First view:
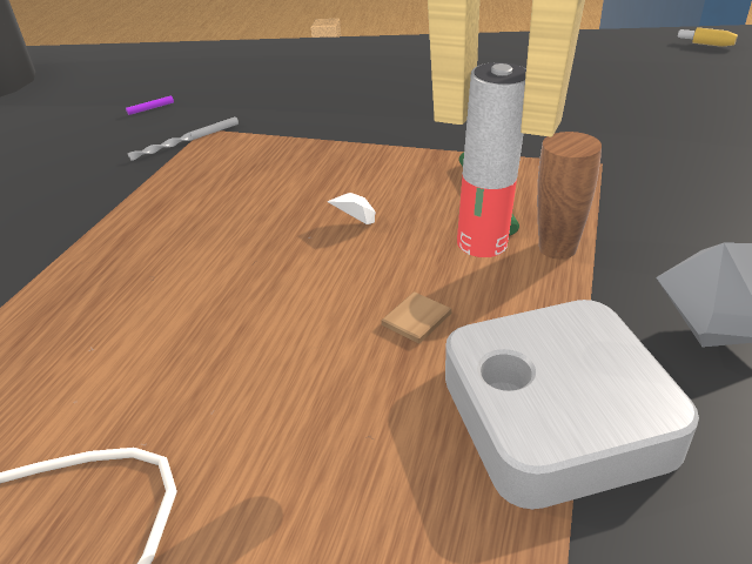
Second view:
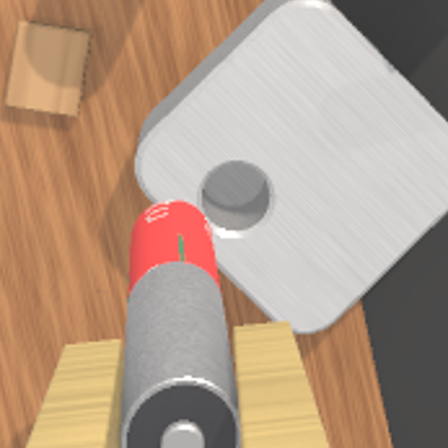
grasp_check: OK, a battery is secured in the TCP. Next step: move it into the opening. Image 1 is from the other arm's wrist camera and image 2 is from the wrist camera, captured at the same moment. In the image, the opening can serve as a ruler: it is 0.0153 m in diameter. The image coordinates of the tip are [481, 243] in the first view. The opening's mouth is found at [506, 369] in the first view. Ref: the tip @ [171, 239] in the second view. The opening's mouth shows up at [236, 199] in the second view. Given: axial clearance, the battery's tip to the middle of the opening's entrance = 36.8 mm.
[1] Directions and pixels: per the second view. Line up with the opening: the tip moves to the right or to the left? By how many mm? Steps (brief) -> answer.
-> Tip at [171, 239], opening at [236, 199]
Gap along the axis ≈ 36.8 mm
Pushed straight in, it lands at [176, 160]
Its miss has a component of 58.6 px to the left
Scale that way ≈ 4.54 px/mm
Offset = 58.6 / 4.54 = 12.9 mm
Answer: Right, 12.9 mm
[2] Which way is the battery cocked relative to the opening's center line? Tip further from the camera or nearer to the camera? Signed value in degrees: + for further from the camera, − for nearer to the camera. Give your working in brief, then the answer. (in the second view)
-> If it were straight, the battery would be seen about 26° from end-on
It's seen about 25° from end-on
Its tail end leans 26 - 25 = 1° nearer to the camera, so its tip points further from the camera
Answer: +1
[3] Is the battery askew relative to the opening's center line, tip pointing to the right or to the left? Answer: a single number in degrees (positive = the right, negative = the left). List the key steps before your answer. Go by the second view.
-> Tip at [171, 239]
50 mm back along its center line: [182, 440]
If it were straight, that would be at [158, 443]
The difference has a component of 23.4 px to the right
At about 8.66 px/mm, that's 23.4 / 8.66 = 2.7 mm
Its tail end leans asin(2.7 / 50) = 3° that way, so its tip points to the left
Answer: -3
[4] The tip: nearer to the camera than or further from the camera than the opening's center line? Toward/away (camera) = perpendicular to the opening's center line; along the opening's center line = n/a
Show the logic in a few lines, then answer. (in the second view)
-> The second view: tip at [171, 239], opening at [236, 199]
The first view: tip at [481, 243], opening at [506, 369]
Let g be the gap along the axis, d the offset away from the second view's camera, and s the offset to the right in the second view
s ≈ -12.9 mm
In the second view it looks 5.0 mm out along the axis: 0.4 g + 0.91 d + 0.07 s = 5.0
In the first view it looks 34.8 mm out along the axis: 0.7 g - 0.69 d - 0.19 s = 34.8
Solving: g = 36.7 mm, d = -9.6 mm
Answer: Nearer
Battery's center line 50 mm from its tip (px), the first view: [501, 72]
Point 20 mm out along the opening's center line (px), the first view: [510, 319]
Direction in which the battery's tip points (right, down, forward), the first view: [0.01, 0.77, 0.63]
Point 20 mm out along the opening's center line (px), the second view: [241, 242]
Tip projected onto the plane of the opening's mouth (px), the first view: [477, 337]
